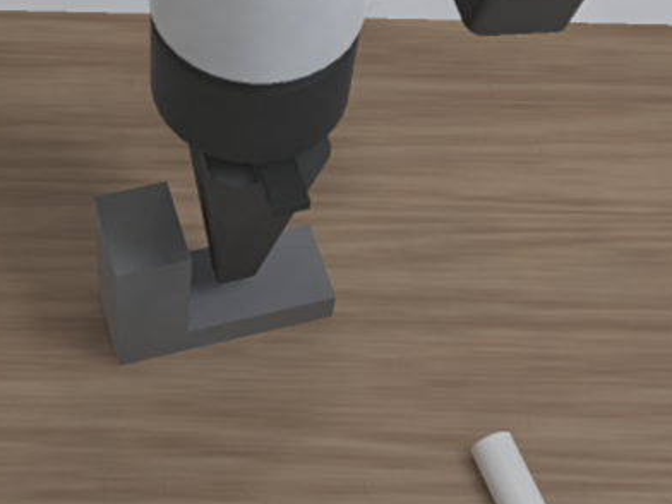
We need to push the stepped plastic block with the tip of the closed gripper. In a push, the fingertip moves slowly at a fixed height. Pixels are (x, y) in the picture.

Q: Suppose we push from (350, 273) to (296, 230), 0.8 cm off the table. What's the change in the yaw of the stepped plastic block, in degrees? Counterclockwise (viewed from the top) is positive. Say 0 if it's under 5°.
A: 17
